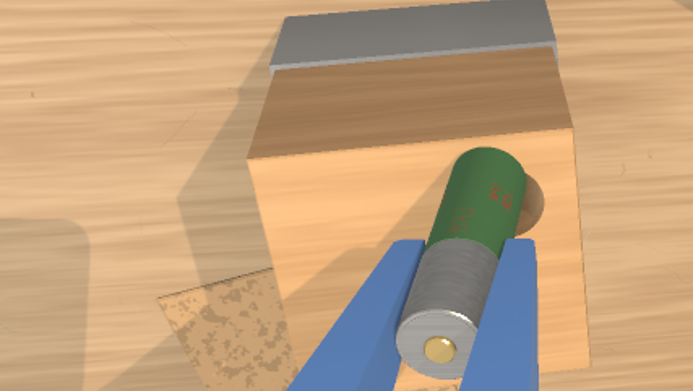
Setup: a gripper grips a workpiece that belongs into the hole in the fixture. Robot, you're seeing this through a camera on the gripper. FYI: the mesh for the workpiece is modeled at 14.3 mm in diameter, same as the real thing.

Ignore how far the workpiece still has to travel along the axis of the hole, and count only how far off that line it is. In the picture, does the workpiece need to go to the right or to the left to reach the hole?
It needs to go to the right.
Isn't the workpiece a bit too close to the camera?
Yes
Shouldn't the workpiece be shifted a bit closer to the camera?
No
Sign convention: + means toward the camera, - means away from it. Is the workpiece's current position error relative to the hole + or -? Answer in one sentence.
The error is +.
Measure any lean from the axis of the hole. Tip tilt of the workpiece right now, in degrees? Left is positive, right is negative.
-12°
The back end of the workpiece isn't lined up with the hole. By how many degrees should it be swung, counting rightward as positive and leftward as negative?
+12°
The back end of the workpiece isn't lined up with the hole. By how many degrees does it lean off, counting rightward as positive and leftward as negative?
-12°
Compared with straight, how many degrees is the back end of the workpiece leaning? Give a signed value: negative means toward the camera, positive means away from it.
+5°
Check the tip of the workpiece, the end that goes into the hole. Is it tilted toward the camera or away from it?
Toward the camera
